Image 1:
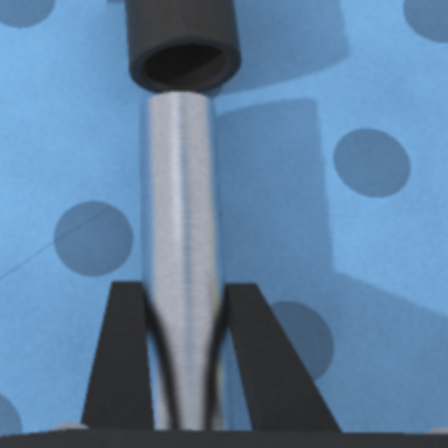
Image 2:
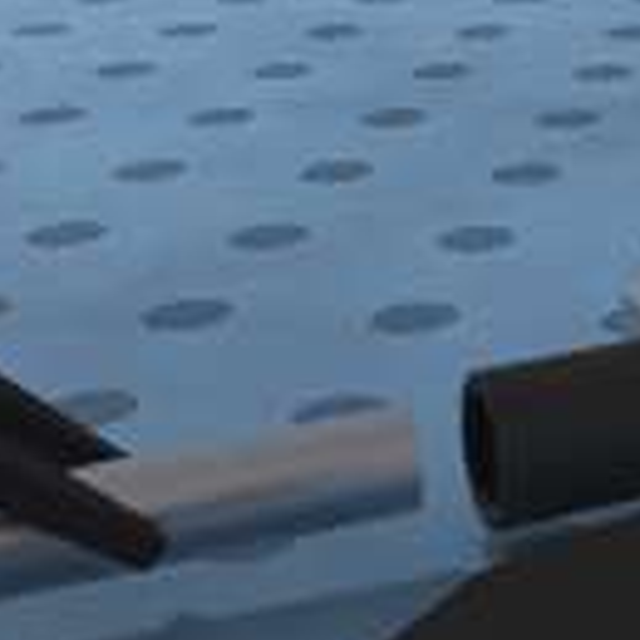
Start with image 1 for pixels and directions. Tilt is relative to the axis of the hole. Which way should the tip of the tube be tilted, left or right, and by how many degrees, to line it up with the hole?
Left, 3 degrees
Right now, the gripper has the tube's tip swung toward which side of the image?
Right
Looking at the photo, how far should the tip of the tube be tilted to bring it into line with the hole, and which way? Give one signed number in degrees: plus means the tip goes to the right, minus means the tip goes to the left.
-3°
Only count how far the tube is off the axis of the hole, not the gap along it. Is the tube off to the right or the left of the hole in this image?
The left
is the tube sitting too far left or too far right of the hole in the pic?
too far left
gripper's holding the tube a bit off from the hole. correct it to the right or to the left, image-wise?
to the right
